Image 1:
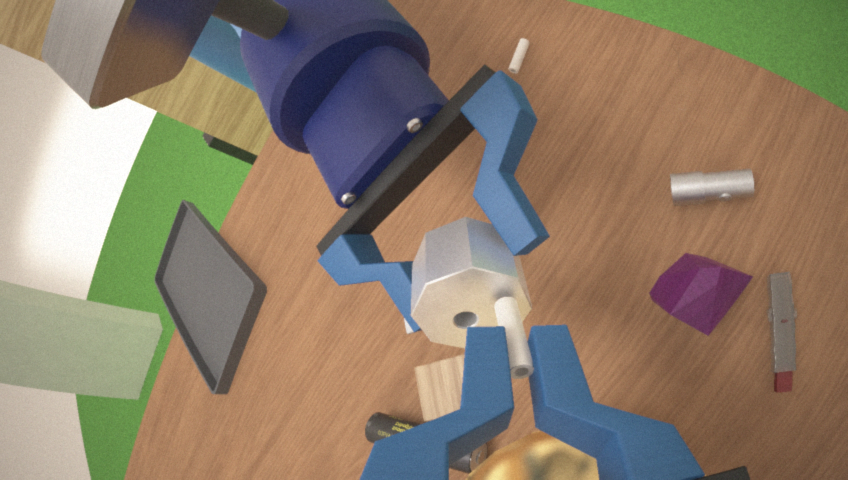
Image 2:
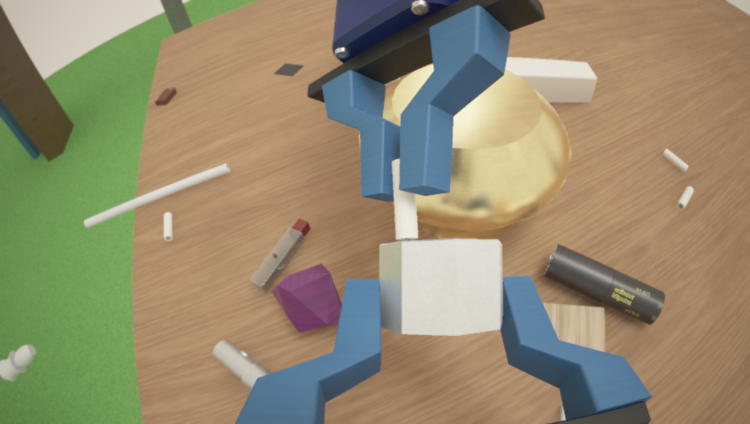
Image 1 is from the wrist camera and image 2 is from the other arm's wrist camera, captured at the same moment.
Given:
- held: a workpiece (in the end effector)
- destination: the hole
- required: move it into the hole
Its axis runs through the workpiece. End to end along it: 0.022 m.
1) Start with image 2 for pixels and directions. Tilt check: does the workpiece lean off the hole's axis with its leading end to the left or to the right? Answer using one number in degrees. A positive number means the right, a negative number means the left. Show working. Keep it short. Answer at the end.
Leading end at (407, 238)
10 mm back along its center line: (405, 202)
If it were straight, that would be at (406, 202)
The difference has a component of 1.6 px to the left
At about 3.62 px/mm, that's 1.6 / 3.62 = 0.4 mm
Its tail end leans asin(0.4 / 10) = 2° that way, so its leading end points to the right
Answer: 2
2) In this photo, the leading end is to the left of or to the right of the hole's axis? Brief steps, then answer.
Leading end at (407, 238), hole at (453, 243)
Gap along the axis ≈ 1.7 mm
Pushed straight in, it lands at (407, 245)
Its miss has a component of 46.6 px to the left
Scale that way ≈ 3.7 px/mm
Offset = 46.6 / 3.7 = 12.6 mm
Answer: Left
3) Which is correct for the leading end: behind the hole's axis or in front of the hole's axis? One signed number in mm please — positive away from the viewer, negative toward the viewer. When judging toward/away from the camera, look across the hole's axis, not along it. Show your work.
Image 2: leading end at (407, 238), hole at (453, 243)
Image 1: leading end at (505, 305), hole at (465, 320)
Let g be the gap along the axis, d the offset away from image 2's camera, and s the offset to the right in image 2
s ≈ -12.6 mm
In image 2 it looks 1.7 mm out along the axis: 1.0 g - 0.07 d = 1.7
In image 1 it looks -2.9 mm out along the axis: 0.75 g + 0.55 d + 0.36 s = -2.9
Solving: g = 1.7 mm, d = 0.6 mm
Answer: 0.6
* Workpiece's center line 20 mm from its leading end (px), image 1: (520, 365)
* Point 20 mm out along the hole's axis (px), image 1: (470, 380)
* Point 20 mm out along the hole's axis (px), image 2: (451, 171)
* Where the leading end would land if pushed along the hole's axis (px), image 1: (504, 300)
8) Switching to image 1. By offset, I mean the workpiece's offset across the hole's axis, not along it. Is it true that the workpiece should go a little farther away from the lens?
Yes
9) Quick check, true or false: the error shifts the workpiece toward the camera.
True
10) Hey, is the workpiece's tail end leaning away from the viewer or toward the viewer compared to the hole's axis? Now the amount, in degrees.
Toward, 1°
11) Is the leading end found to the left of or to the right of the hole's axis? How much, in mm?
Right, 11.2 mm
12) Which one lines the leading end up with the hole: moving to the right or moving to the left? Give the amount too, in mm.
Left, 11.2 mm
